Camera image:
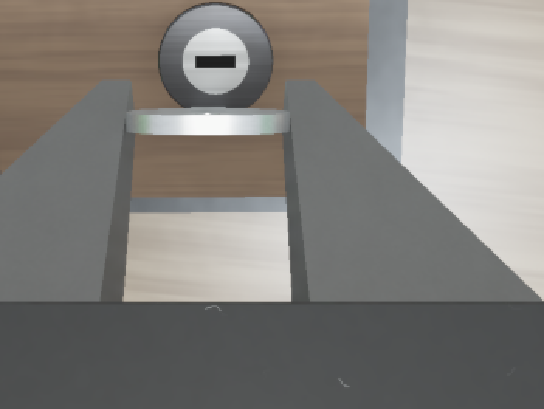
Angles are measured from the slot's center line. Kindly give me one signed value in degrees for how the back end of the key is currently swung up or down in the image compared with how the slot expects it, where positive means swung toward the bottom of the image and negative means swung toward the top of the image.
-10°

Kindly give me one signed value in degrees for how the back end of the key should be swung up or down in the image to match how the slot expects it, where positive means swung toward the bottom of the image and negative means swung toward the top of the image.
+10°

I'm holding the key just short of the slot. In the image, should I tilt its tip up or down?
Up

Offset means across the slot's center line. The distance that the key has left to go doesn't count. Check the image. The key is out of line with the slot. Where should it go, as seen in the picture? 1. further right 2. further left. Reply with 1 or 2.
1

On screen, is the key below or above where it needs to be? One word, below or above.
below
